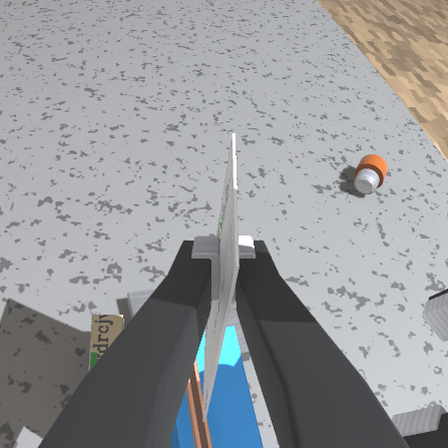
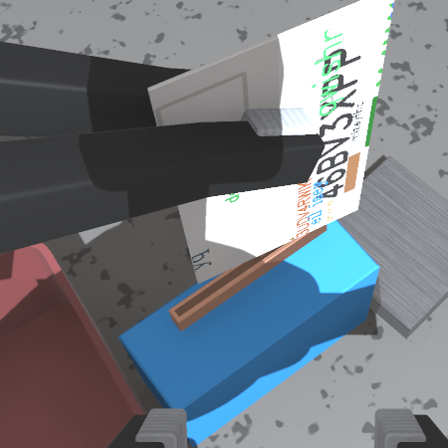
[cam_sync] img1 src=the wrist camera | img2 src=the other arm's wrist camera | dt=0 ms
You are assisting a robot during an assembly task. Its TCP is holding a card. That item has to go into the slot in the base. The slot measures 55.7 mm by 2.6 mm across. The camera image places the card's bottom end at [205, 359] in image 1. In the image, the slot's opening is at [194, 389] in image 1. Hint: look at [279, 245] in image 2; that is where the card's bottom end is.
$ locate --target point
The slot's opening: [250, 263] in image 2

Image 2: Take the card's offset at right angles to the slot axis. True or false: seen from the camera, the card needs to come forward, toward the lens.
True
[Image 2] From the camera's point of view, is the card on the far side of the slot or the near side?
The far side
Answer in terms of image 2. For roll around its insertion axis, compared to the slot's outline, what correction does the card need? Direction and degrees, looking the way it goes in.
Counterclockwise 10°
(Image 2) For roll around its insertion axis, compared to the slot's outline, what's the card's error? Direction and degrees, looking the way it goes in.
Clockwise 10°
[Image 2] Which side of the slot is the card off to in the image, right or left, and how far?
Right, 9.2 mm
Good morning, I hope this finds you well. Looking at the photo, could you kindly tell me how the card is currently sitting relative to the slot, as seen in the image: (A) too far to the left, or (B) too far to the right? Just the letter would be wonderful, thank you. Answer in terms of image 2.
B
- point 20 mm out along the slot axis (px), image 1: [198, 364]
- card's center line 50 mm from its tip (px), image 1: [220, 277]
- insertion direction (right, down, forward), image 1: [-0.11, 0.78, 0.62]
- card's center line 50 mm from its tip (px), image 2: [277, 146]
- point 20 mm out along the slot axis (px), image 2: [246, 231]
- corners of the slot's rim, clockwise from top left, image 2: [174, 310], [317, 212], [322, 218], [179, 316]
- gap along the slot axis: 9.4 mm
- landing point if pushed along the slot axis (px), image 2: [279, 259]
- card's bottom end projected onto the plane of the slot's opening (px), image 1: [203, 371]
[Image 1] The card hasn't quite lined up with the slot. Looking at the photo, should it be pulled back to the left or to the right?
It should be pulled back to the left.
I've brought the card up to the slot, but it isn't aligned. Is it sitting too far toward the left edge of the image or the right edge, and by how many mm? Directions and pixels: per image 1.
The right edge, 2.1 mm
